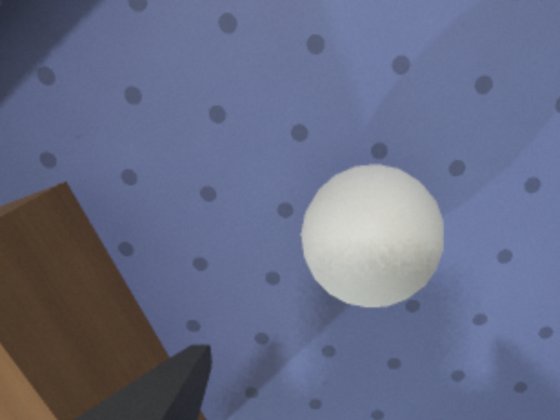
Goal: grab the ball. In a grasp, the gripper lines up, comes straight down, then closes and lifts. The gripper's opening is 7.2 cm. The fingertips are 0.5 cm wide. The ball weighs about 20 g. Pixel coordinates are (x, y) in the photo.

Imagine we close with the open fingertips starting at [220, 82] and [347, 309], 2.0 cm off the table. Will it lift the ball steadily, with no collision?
No.
